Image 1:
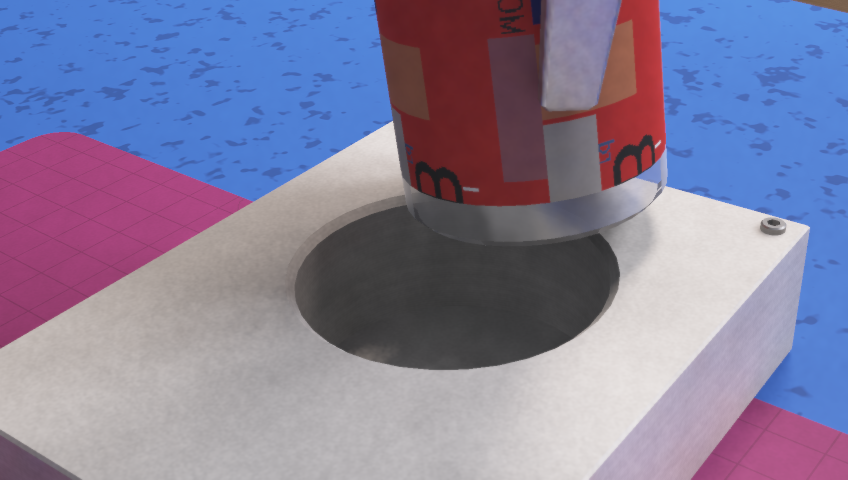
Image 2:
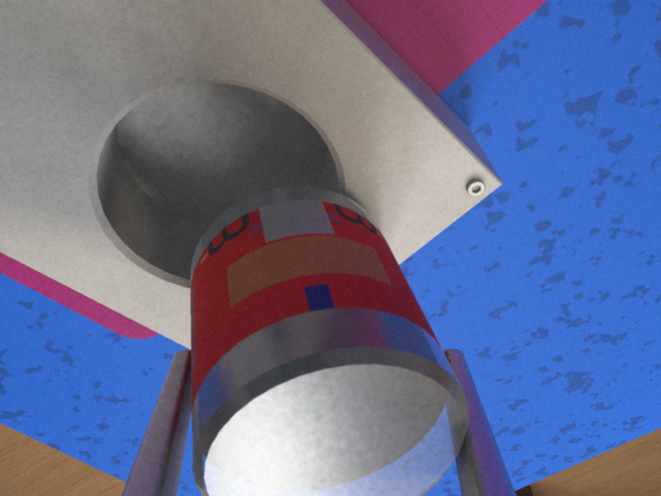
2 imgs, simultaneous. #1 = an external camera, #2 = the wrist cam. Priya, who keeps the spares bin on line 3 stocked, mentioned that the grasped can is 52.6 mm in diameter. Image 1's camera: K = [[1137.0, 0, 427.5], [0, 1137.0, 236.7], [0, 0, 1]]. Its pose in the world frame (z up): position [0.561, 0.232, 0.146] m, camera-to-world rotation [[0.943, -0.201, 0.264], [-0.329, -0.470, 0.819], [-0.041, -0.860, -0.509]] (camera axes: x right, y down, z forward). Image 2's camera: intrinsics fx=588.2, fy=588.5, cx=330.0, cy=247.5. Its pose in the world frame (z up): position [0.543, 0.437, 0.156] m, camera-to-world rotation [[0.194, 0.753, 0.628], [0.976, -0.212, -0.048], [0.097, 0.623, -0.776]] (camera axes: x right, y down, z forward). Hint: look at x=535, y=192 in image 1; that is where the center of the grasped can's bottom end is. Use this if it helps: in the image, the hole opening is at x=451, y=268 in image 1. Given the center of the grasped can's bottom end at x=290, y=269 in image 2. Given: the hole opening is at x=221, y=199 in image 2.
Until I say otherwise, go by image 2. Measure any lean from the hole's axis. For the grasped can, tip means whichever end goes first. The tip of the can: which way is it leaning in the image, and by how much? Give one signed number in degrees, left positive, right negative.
6°

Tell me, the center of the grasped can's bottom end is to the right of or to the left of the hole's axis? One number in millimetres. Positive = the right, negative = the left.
+18.1

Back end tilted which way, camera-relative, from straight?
Toward the camera.

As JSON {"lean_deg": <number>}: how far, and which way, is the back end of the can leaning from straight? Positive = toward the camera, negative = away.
{"lean_deg": 5}
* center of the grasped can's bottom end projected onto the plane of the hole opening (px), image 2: x=289, y=256
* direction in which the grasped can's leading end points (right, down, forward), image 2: [-0.20, -0.55, 0.81]
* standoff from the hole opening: 5.4 mm

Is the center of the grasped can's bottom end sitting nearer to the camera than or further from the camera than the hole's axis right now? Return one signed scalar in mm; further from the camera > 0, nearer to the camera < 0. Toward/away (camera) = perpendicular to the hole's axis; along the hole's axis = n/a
+18.7

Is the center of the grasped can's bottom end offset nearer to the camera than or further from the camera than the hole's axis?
further
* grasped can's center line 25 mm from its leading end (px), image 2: x=306, y=331
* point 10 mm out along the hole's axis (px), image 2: x=219, y=223
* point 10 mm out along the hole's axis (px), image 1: x=449, y=223
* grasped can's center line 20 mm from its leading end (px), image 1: x=526, y=99
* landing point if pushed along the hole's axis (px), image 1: x=535, y=215
